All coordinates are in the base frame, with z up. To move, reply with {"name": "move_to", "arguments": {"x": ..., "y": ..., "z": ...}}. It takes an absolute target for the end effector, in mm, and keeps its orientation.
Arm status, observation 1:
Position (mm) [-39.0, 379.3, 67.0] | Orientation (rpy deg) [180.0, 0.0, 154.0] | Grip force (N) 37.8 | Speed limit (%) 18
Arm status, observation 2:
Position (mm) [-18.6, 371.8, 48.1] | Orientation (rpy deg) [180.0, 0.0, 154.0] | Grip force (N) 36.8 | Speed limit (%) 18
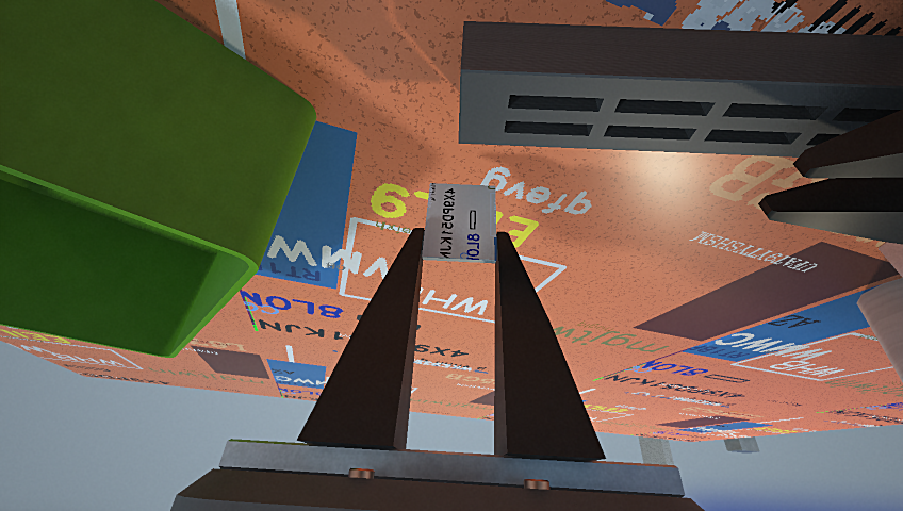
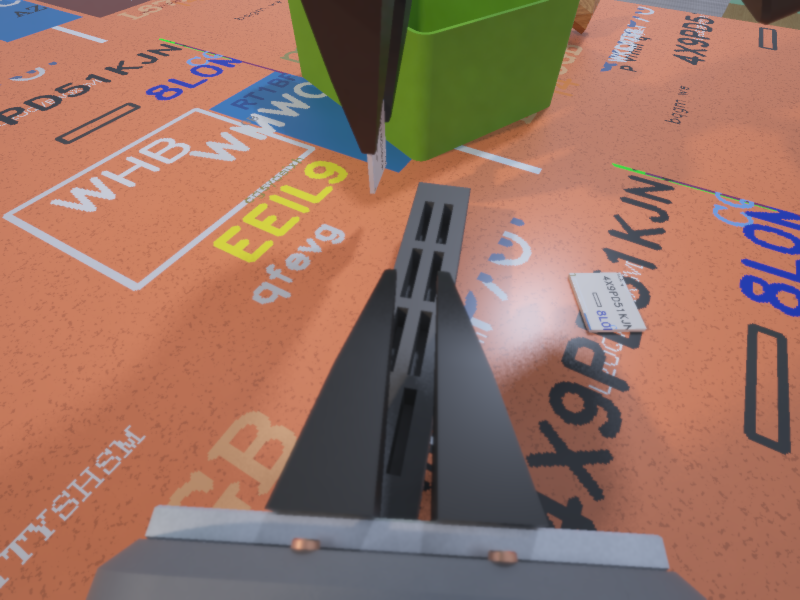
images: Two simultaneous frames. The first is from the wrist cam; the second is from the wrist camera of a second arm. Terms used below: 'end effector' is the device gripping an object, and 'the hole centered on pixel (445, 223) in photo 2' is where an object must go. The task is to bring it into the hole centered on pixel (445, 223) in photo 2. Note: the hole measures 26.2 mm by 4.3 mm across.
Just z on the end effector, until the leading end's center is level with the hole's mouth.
{"name": "move_to", "arguments": {"x": -18.6, "y": 371.8, "z": 47.9}}
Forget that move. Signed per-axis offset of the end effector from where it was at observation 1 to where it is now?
[20.4, -7.5, -18.9]
